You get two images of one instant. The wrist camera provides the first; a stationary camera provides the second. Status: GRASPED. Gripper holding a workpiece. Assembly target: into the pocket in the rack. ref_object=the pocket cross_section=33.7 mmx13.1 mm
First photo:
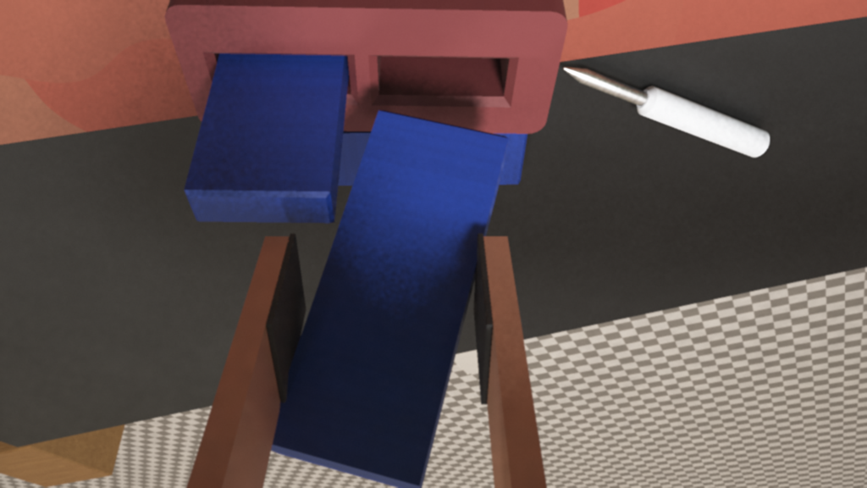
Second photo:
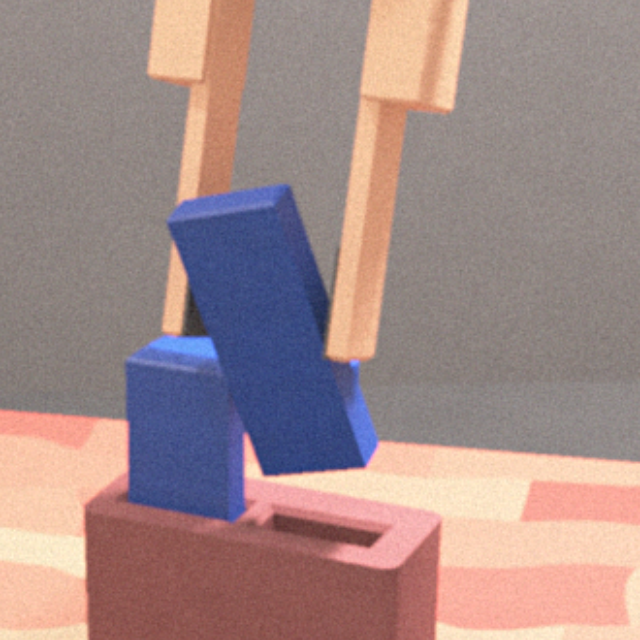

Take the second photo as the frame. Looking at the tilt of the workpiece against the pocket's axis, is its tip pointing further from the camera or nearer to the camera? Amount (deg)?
7 degrees further
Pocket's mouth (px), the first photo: (442, 82)
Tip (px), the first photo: (443, 133)
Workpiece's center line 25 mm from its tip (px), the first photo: (416, 223)
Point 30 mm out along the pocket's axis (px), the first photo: (444, 169)
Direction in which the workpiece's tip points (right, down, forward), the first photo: [0.26, -0.89, 0.37]
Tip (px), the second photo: (321, 464)
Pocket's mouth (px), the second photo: (319, 525)
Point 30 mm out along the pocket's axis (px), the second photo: (322, 425)
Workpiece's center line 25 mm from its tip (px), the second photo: (293, 387)
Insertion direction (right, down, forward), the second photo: [0.02, 0.88, 0.47]
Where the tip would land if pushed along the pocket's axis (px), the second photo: (320, 525)
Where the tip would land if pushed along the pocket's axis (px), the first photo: (442, 81)
